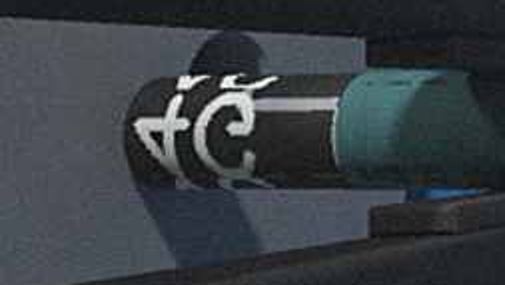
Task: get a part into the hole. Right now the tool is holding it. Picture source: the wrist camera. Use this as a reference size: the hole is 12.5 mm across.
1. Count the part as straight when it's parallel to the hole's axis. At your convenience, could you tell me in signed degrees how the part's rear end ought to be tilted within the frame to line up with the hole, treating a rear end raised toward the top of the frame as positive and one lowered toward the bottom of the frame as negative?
+2°

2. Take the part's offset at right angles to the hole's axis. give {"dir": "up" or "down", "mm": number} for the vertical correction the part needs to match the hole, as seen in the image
{"dir": "up", "mm": 2.9}

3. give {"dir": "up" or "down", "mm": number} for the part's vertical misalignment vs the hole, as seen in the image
{"dir": "down", "mm": 2.9}

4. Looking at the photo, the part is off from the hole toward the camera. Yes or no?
Yes

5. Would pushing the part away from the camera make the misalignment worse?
No
